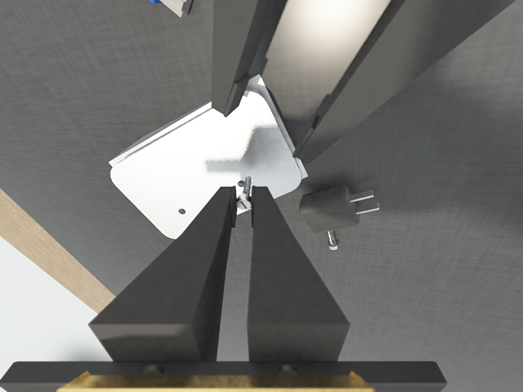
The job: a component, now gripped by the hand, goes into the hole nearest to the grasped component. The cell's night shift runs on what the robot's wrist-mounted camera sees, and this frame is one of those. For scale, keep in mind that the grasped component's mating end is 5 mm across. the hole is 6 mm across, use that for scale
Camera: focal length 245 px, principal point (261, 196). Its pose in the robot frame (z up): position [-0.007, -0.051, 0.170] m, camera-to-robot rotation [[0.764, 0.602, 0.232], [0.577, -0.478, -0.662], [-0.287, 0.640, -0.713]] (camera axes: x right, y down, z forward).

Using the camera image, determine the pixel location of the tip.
(249, 178)

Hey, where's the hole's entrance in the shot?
(241, 183)

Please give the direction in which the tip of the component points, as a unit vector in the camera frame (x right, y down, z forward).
[0.08, -0.65, 0.75]

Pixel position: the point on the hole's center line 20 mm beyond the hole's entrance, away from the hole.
(239, 198)

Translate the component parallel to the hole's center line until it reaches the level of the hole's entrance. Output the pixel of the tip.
(249, 172)

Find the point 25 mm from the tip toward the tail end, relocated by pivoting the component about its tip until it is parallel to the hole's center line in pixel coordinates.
(247, 199)

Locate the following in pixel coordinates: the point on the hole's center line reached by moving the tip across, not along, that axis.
(240, 190)

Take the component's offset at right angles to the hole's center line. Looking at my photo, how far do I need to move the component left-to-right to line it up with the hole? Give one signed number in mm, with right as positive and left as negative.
-5.0 mm

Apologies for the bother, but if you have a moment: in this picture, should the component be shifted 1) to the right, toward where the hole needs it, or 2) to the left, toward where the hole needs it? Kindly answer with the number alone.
2

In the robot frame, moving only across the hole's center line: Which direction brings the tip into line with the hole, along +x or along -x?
+x

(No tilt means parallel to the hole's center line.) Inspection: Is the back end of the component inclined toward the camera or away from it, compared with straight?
The back end is inclined 9° away from the camera.

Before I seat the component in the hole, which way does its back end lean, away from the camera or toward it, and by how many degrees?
Away from the camera, by 9 degrees.

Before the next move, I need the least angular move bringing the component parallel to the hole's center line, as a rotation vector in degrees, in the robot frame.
[-9, -1, 2]

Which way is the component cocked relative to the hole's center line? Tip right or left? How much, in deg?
Right, 4 degrees

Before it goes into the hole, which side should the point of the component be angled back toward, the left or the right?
It should be angled back toward the left.

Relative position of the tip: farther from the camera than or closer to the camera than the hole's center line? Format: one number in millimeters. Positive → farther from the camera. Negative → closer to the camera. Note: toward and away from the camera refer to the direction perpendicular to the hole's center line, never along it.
-10.4

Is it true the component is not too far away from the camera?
Yes

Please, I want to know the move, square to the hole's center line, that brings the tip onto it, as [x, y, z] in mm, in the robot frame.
[1.3, -11.0, 3.3]

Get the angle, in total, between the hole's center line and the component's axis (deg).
9 degrees
